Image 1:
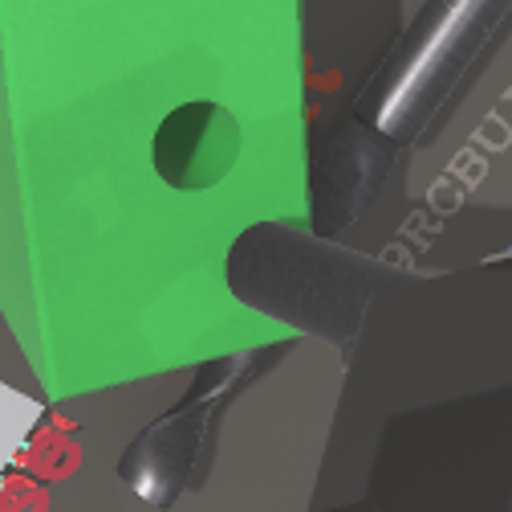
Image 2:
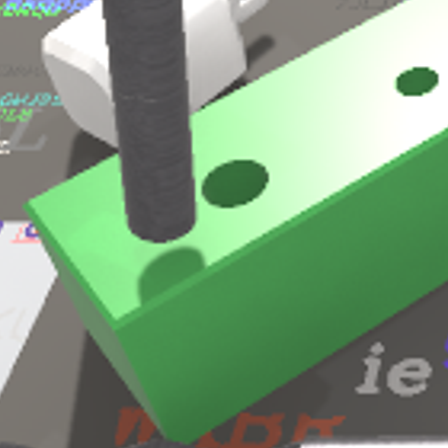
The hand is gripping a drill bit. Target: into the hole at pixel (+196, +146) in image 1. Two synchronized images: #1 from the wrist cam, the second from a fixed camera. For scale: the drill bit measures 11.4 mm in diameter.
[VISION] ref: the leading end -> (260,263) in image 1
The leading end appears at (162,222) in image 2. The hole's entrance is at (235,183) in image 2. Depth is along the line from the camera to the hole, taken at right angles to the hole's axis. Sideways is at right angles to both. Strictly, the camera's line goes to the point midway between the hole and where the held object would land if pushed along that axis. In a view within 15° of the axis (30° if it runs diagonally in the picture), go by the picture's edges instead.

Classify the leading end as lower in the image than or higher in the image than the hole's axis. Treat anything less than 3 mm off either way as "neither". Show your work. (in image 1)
Leading end at (260,263), hole at (196,146)
Gap along the axis ≈ 5.6 mm
Pushed straight in, it lands at (245,246)
Its miss has a component of 111.6 px toward the bottom of the picture
Scale that way ≈ 7.08 px/mm
Offset = 111.6 / 7.08 = 15.8 mm
So: Lower
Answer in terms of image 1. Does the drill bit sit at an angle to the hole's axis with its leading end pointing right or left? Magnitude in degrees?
8 degrees left
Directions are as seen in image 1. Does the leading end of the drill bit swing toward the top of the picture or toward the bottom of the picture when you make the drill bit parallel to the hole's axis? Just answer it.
Up
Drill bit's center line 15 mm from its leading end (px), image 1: (316,286)
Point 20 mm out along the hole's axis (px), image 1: (251,203)
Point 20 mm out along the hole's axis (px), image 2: (204,100)
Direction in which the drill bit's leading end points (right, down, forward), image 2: [-0.14, 0.72, 0.68]
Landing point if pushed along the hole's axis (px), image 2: (171,244)
